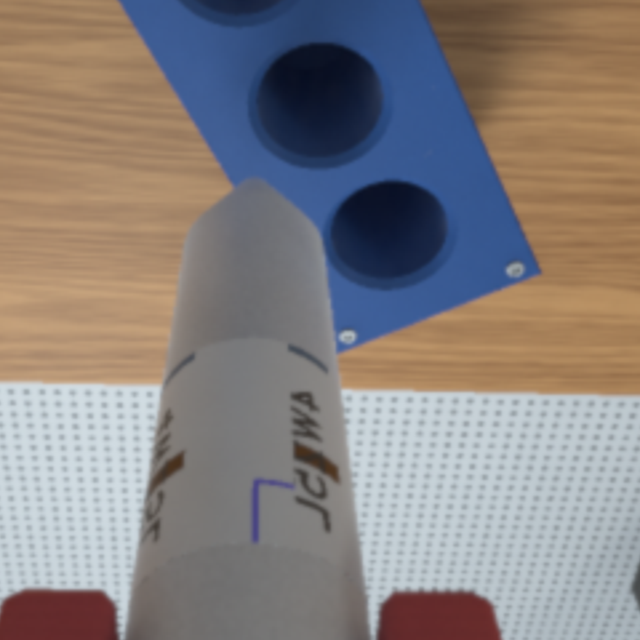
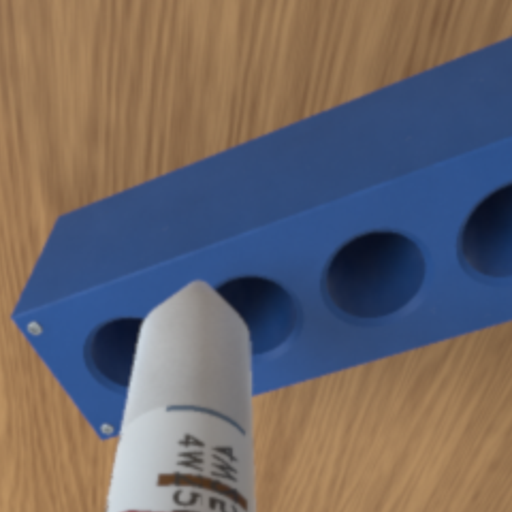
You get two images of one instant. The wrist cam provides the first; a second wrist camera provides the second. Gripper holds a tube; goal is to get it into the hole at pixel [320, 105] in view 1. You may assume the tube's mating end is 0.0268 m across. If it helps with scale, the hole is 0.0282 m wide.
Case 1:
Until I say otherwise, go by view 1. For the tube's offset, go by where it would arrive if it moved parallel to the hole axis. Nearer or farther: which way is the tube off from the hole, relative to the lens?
Farther

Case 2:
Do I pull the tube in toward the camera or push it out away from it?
Pull it in toward the camera, 15 mm.

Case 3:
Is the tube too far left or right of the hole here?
left

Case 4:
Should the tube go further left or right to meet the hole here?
right
